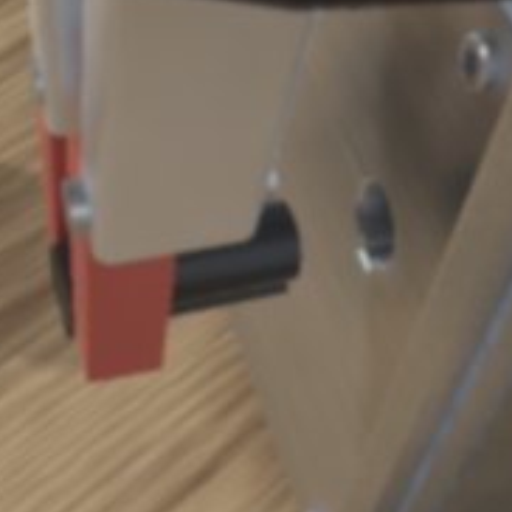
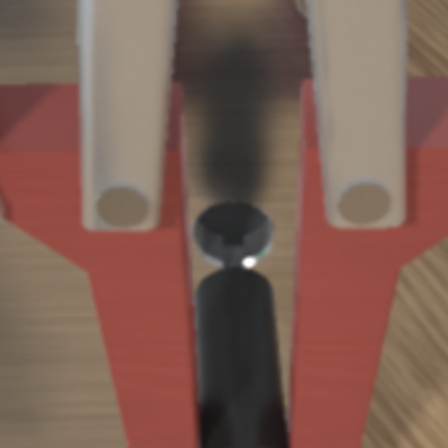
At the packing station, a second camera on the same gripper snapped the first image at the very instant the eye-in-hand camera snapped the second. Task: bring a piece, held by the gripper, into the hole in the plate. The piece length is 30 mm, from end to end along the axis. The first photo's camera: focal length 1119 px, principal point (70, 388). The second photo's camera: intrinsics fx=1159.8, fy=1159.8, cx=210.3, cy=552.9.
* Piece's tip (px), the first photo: (285, 240)
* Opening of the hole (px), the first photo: (374, 224)
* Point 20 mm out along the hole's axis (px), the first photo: (224, 251)
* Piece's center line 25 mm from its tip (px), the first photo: (95, 278)
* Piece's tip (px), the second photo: (234, 297)
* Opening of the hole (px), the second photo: (232, 235)
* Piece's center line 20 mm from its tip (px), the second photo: (242, 412)
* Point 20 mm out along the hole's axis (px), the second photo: (234, 342)
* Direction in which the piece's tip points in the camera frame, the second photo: [-0.04, -0.83, 0.56]
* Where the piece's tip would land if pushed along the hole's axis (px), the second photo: (232, 235)
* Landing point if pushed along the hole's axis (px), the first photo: (374, 223)

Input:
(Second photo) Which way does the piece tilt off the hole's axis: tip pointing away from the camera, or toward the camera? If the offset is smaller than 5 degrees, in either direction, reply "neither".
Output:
neither

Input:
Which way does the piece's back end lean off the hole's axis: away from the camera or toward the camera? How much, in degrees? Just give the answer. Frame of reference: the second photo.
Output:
Toward, 1 degree

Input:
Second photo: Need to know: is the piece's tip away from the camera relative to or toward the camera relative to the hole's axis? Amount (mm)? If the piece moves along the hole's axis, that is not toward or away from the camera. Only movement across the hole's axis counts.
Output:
Toward, 0.1 mm

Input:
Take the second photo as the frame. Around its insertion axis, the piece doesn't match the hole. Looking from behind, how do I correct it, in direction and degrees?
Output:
Clockwise by 22°

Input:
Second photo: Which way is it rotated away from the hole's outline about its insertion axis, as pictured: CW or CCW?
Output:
CCW
